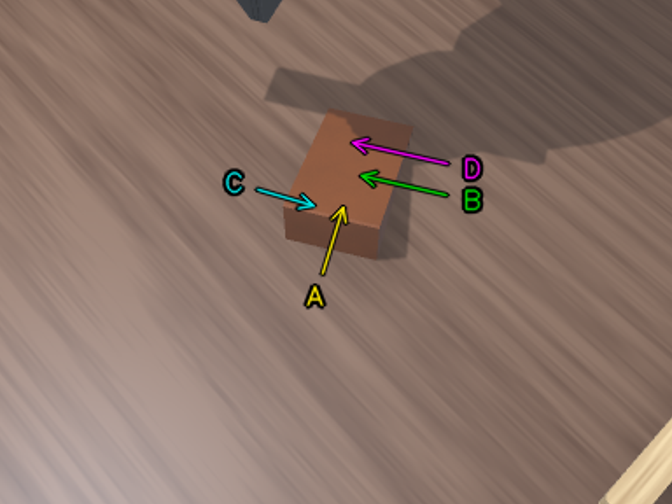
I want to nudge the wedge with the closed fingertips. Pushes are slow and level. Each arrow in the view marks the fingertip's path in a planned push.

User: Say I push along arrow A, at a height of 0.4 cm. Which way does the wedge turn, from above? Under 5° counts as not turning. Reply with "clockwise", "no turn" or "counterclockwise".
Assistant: no turn

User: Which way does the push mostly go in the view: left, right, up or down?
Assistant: up
